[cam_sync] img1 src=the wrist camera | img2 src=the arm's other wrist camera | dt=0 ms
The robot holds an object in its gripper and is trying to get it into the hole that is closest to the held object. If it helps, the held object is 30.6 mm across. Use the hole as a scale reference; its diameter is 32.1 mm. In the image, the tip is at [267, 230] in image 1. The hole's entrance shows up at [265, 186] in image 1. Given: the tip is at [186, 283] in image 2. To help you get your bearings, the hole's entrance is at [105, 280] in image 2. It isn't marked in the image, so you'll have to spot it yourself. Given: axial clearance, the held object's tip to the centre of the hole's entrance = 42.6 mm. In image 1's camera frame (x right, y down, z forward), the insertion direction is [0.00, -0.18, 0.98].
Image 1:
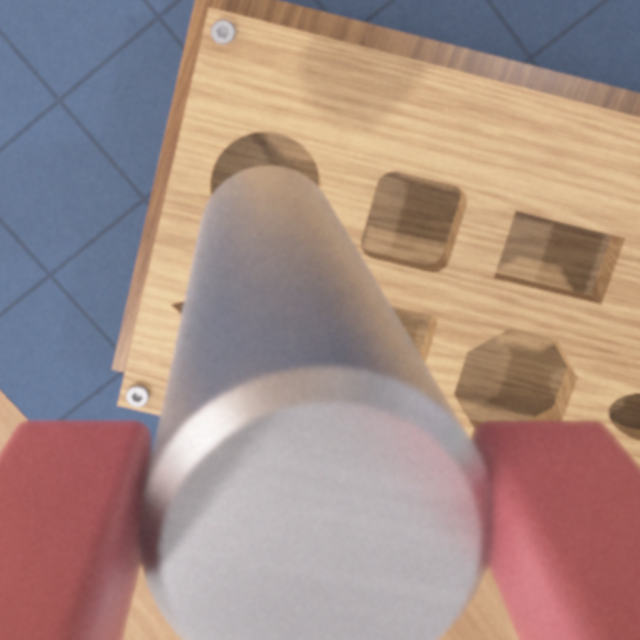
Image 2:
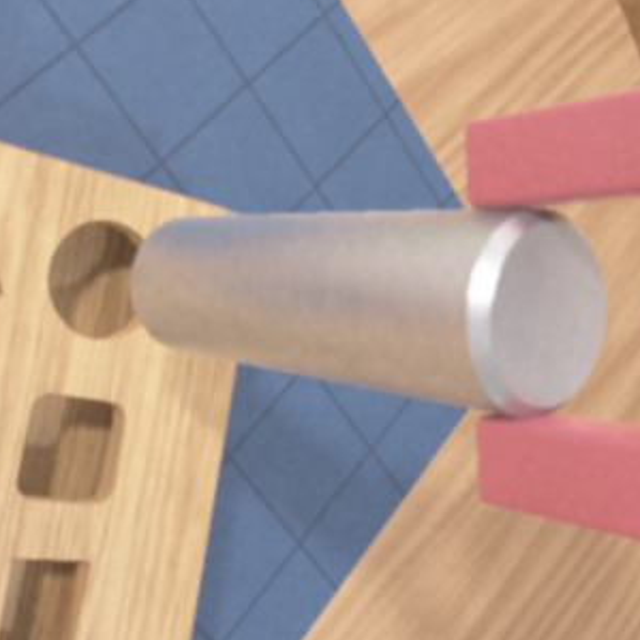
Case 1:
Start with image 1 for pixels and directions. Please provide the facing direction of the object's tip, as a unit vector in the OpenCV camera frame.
[-0.05, -0.15, 0.99]
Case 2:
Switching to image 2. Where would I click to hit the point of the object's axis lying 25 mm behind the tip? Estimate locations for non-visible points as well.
[250, 288]
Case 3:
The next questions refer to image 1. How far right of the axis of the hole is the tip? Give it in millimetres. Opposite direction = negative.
1.0
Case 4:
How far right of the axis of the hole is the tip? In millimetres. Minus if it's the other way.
1.0
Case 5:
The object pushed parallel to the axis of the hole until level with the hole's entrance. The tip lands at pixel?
[268, 187]
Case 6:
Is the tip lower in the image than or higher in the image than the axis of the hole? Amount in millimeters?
0.4 mm lower
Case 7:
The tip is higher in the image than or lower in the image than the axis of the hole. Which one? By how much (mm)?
0.4 mm lower
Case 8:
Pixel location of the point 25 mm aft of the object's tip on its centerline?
[273, 265]
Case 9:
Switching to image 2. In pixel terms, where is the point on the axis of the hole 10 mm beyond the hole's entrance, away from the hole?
[122, 279]
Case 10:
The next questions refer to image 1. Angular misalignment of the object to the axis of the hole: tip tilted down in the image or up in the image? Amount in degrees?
1° down
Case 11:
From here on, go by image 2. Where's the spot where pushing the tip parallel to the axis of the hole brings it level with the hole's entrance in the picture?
[103, 283]
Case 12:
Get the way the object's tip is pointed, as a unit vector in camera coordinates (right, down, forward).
[-0.59, -0.03, 0.81]
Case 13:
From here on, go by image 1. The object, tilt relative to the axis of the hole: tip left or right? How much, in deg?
3° left
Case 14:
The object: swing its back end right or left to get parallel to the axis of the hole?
Left
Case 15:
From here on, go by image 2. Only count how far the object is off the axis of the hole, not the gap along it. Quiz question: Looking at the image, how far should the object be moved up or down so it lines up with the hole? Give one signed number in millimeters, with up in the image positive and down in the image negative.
+1.0 mm
